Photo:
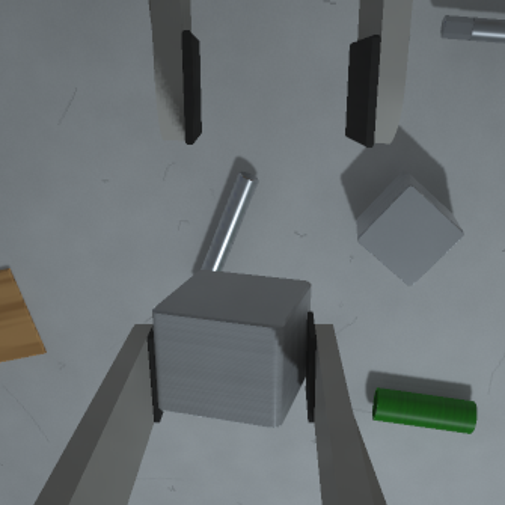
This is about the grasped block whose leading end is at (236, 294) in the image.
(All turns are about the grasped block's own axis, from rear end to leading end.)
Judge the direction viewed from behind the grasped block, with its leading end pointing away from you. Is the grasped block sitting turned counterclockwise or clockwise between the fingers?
Counterclockwise

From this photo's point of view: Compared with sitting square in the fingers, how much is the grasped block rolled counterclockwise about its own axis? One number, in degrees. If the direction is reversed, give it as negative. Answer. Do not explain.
-15

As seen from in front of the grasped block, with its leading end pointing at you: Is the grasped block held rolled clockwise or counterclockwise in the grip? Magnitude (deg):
Clockwise, 15 degrees
